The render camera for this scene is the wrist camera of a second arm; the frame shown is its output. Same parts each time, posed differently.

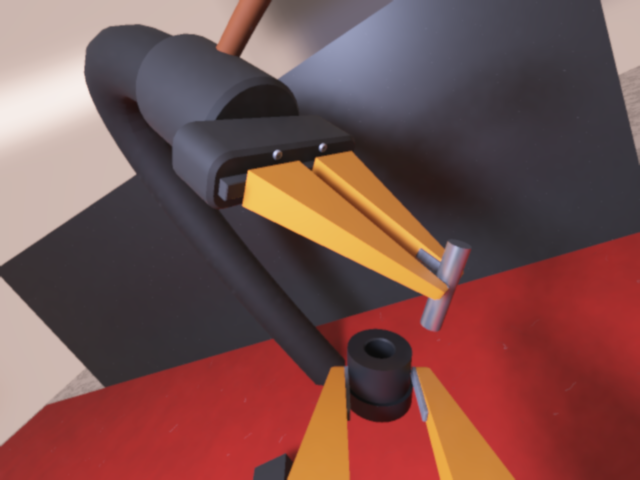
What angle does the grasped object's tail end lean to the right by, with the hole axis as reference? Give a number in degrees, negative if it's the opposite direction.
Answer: 11.3
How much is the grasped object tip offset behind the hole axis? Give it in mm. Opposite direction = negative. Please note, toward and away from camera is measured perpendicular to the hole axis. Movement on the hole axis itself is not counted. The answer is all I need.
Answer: 20.8

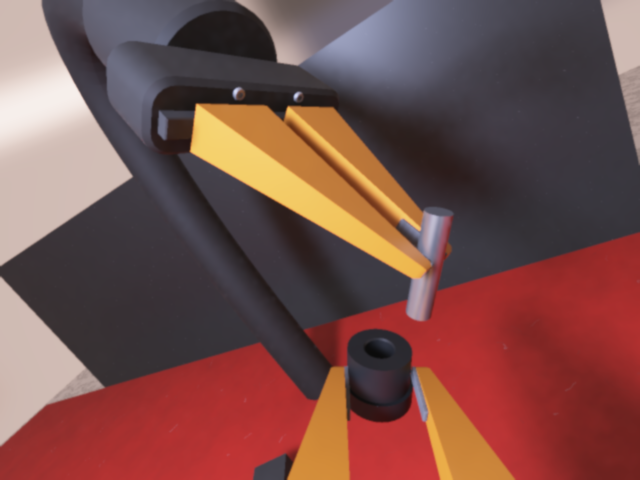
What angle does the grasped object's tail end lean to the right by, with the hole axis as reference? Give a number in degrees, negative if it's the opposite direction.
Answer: 4.6
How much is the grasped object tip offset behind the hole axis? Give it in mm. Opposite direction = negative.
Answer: -2.8

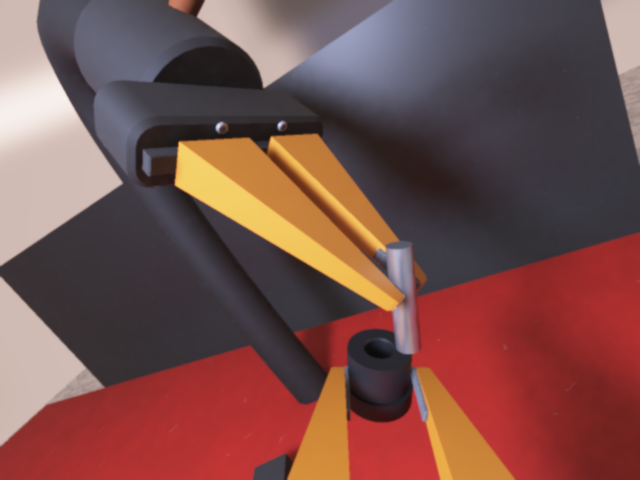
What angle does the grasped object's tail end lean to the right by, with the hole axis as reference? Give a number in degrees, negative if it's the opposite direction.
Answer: -8.8
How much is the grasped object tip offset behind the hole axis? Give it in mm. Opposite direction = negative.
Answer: -7.0

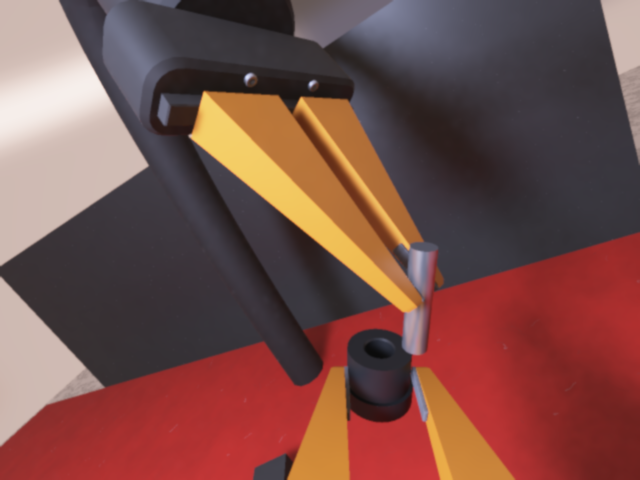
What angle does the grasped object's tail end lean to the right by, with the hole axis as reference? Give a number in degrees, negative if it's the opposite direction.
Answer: 0.0
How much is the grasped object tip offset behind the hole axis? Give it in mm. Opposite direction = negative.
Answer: -6.8

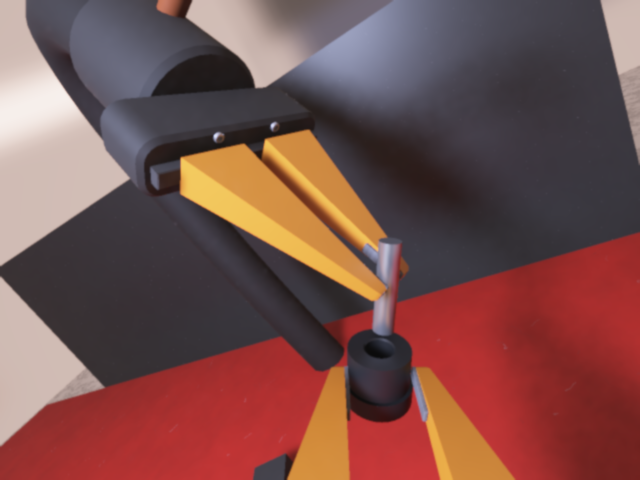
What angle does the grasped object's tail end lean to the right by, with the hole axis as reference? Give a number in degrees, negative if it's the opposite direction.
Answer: 1.3
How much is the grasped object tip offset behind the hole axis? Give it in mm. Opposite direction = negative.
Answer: 9.2

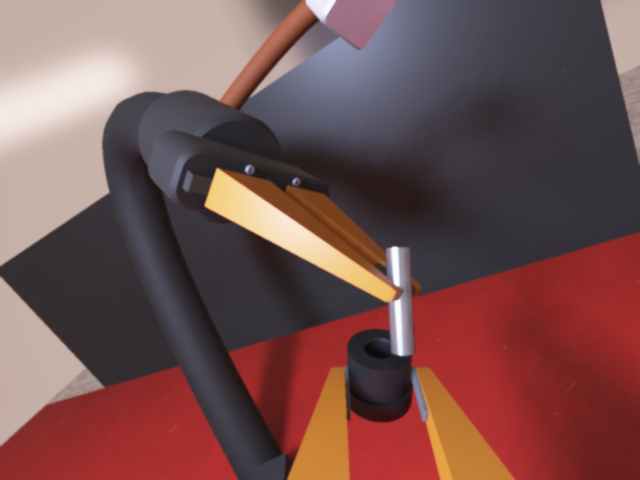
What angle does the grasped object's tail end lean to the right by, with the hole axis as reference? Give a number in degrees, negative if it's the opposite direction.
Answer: -6.6
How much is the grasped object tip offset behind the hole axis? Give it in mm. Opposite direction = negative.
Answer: -5.8

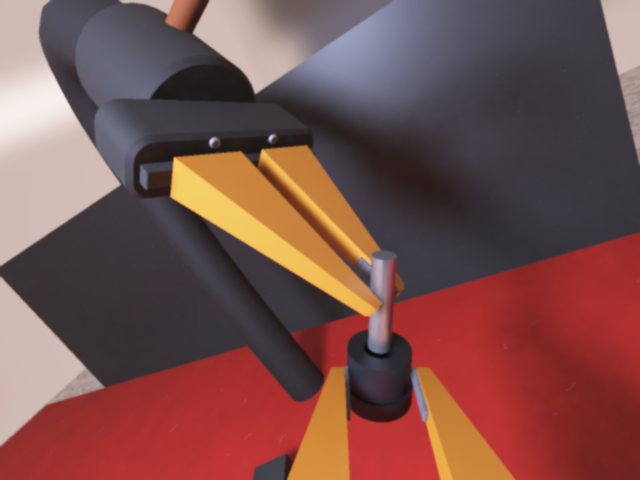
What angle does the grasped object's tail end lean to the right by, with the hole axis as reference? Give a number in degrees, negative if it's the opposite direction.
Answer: 0.0
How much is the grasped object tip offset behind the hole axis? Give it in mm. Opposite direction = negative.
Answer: 0.0
